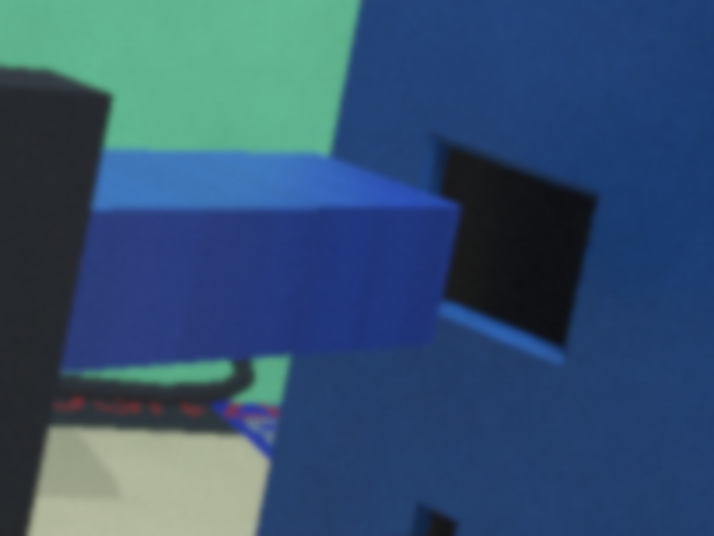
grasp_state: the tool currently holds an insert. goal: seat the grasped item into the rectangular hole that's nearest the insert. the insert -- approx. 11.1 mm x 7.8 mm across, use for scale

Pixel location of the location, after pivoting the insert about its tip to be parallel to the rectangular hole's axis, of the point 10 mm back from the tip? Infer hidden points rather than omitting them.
[239, 250]
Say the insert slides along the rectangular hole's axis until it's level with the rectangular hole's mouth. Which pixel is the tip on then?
[488, 244]
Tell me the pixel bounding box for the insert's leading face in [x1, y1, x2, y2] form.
[292, 152, 460, 345]
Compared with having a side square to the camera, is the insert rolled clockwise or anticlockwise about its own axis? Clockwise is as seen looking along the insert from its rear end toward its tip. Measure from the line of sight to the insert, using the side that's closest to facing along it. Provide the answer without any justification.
Clockwise
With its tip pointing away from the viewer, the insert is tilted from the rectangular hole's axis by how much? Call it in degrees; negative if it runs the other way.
0
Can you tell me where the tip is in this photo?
[373, 246]
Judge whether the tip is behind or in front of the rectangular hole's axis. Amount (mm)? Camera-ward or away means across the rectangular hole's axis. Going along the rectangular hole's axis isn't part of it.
0 mm
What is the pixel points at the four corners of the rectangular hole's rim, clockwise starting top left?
[432, 141], [592, 198], [558, 355], [401, 290]
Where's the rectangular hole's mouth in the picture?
[494, 246]
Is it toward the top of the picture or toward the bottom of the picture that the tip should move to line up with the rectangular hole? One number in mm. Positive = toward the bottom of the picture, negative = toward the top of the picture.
0
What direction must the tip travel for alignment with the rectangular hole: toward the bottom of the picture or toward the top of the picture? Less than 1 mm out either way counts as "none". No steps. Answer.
none
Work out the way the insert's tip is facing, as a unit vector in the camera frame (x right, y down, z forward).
[0.63, -0.02, 0.78]
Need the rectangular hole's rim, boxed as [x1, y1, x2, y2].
[401, 141, 592, 355]
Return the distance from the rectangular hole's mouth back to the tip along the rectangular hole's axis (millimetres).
10
